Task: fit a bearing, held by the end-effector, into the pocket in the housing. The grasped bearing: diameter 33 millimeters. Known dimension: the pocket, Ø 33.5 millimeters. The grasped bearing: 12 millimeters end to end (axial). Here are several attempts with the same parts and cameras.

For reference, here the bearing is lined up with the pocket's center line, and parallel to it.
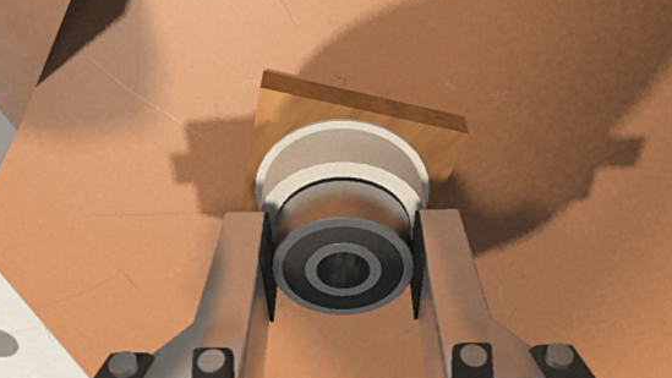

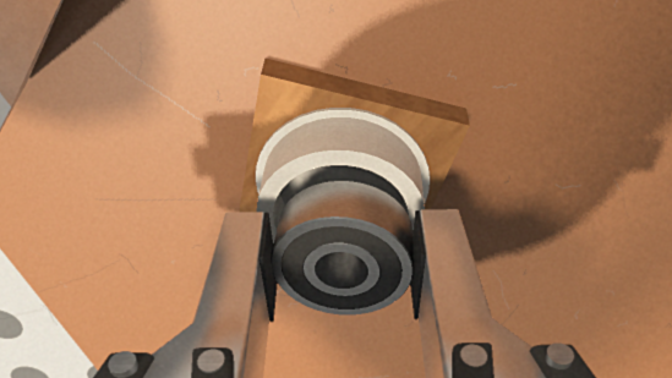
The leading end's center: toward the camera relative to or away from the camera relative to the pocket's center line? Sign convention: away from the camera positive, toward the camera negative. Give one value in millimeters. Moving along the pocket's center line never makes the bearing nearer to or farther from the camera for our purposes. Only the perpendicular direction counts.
1.8
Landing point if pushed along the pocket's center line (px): (346, 225)
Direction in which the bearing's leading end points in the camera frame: [0.06, -0.71, 0.70]

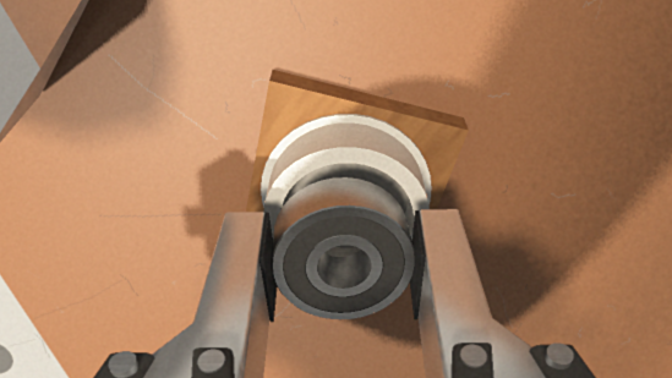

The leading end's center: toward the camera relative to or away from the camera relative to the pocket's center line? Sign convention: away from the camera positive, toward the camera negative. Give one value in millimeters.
1.5

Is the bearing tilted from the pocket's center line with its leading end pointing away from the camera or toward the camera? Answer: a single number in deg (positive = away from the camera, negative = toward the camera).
0
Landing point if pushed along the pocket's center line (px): (341, 227)
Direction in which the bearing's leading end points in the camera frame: [-0.08, -0.60, 0.80]

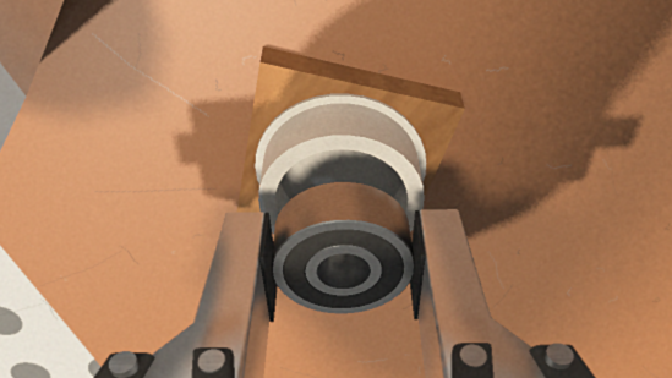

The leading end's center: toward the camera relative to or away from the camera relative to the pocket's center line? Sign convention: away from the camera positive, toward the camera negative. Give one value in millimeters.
2.3

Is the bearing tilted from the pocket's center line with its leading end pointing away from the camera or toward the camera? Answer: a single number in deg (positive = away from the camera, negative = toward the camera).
-2
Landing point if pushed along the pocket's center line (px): (341, 211)
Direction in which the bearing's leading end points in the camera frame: [-0.05, -0.74, 0.67]

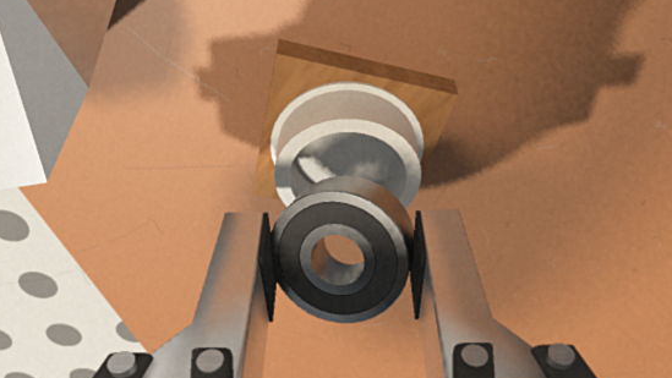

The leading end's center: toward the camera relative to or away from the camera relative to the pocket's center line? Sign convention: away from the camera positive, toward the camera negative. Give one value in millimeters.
-4.3

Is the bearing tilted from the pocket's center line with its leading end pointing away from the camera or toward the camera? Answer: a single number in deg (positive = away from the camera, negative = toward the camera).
26
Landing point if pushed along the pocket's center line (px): (347, 168)
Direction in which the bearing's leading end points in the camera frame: [0.20, -0.38, 0.90]

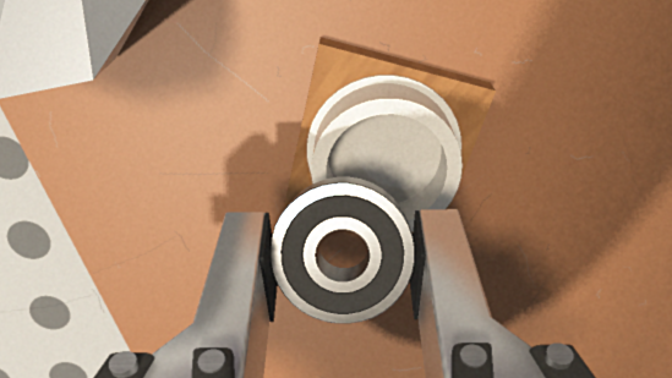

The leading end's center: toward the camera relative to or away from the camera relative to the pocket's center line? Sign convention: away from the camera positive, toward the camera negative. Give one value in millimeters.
6.8

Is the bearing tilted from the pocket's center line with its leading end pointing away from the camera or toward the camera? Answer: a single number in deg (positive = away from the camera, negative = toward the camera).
19
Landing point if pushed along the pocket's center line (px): (344, 196)
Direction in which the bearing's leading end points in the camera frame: [0.00, -0.24, 0.97]

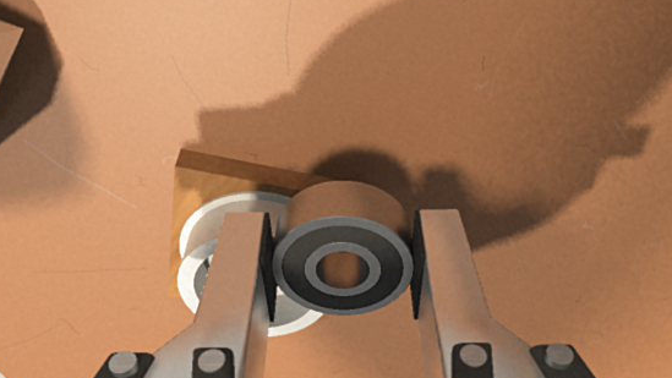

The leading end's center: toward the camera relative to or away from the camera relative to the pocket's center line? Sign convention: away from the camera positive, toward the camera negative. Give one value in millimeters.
-24.2
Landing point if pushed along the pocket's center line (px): (343, 230)
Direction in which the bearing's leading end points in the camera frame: [0.00, -0.71, 0.71]

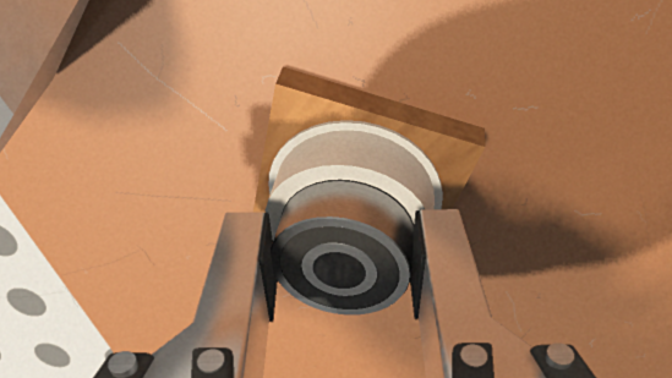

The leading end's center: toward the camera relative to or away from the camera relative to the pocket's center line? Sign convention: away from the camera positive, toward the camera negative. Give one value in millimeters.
0.0

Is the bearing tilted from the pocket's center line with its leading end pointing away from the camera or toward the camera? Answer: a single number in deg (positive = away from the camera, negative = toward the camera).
1
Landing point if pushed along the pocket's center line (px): (347, 232)
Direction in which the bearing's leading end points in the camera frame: [0.14, -0.71, 0.69]
